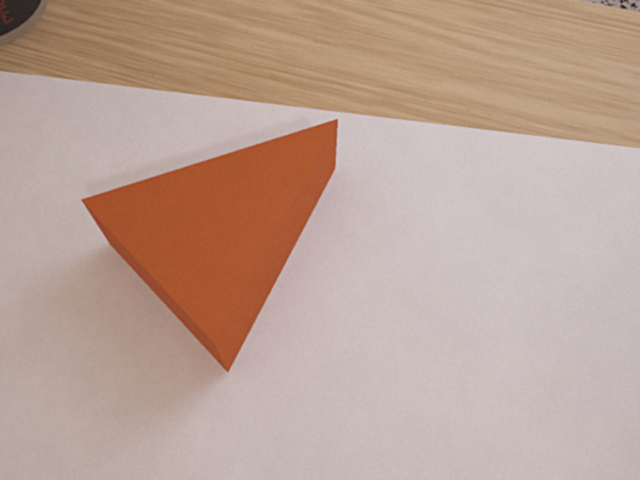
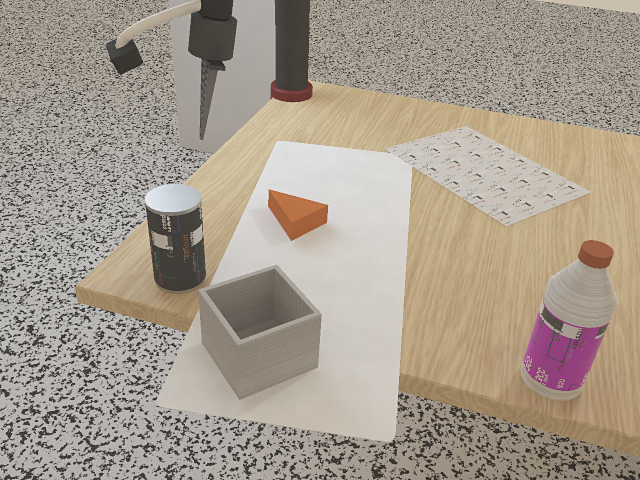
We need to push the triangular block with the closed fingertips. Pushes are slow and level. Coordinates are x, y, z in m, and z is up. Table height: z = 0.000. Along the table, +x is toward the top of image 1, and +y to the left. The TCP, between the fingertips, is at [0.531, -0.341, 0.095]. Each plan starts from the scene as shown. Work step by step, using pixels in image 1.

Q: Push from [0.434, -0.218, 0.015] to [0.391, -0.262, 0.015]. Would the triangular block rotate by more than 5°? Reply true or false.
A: Center of mass: [221, 234]
Path: [118, 136] to [214, 222]
Looking along the push, its line passes 0.002 m left of the center of mass.
That leaves almost no lever to turn it.
Answer: false

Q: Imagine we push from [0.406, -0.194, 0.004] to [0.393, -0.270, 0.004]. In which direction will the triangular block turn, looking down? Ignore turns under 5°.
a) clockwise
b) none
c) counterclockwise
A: Center of mass: [221, 234]
Path: [54, 204] to [238, 233]
Looking along the push, its line passes 0.008 m left of the center of mass.
The fingertip meets that side 57° from head-on, so it slides along it, and the force ends up near the center of mass.
Answer: b
